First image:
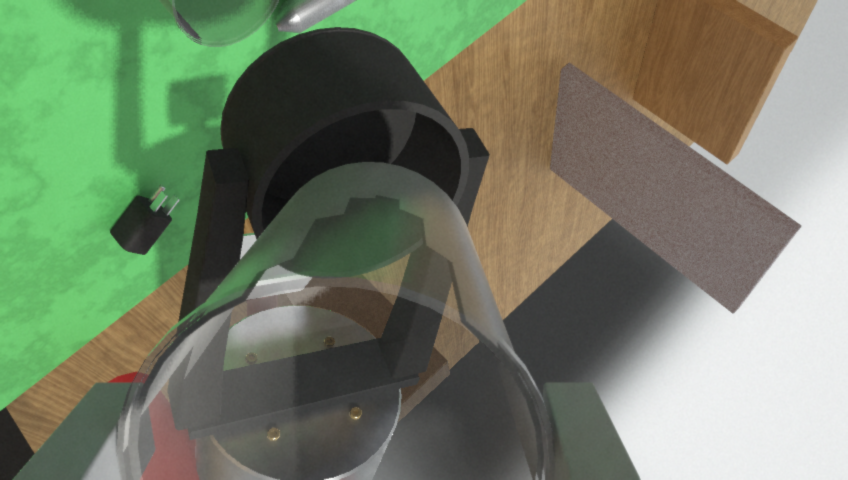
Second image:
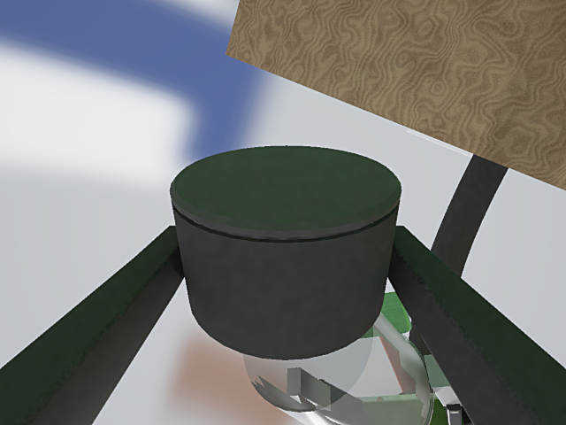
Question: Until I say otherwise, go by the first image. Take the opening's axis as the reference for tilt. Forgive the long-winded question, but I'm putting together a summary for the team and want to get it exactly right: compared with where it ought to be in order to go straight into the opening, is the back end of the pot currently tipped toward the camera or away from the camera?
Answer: Toward
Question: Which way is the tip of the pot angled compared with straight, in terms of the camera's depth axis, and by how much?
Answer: Away from the camera, 32°
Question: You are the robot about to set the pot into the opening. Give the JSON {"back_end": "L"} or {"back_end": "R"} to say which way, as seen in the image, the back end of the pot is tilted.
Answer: {"back_end": "L"}
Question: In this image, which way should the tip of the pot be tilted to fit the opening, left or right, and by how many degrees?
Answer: Left, 13 degrees
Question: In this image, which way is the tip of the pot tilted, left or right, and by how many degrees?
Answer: Right, 13 degrees
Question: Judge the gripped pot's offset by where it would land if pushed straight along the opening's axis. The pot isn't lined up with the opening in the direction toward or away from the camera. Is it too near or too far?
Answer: Too near
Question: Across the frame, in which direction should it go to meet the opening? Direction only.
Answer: right
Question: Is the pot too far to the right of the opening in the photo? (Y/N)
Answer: N
